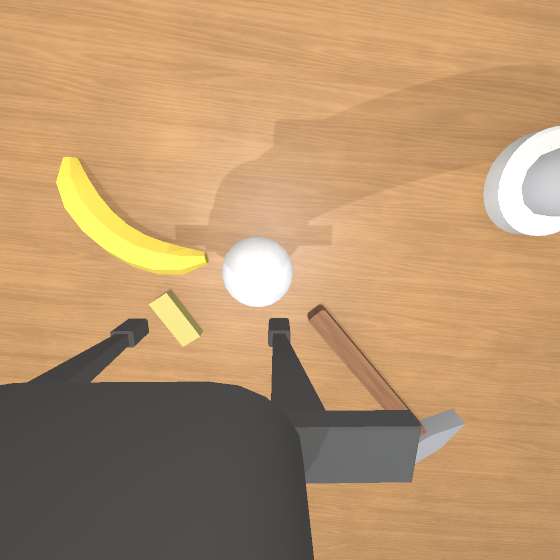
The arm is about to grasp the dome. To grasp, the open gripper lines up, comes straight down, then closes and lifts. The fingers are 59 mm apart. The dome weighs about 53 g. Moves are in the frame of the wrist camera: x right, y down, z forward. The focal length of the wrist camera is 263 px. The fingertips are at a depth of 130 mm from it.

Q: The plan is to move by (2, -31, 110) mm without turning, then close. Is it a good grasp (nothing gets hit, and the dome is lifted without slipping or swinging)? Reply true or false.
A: false

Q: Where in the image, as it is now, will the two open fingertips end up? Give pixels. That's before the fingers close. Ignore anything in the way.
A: (210, 271) and (275, 270)

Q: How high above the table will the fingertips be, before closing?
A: 21 mm
